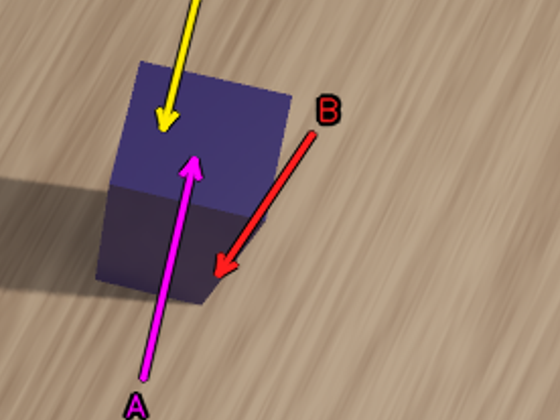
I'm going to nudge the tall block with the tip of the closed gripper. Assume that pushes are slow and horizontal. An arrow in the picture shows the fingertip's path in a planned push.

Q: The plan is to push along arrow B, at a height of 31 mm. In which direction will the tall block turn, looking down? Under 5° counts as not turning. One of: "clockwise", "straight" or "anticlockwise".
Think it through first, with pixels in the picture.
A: The push goes from (312, 134) to (218, 273).
In the picture, it goes mostly down.
The center of mass is at (176, 204). Projected to the push's height, it's at (173, 209).
The push's line passes right of the center of mass.
Pushing down, right of the center of mass, turns it clockwise.
Answer: clockwise
